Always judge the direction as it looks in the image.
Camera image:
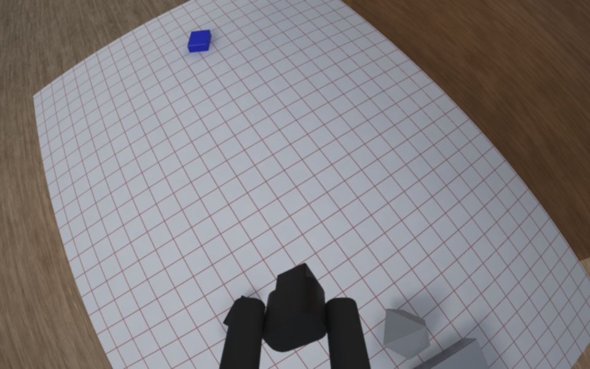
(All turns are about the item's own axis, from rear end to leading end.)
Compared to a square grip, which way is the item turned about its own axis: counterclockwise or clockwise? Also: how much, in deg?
Counterclockwise, 30°
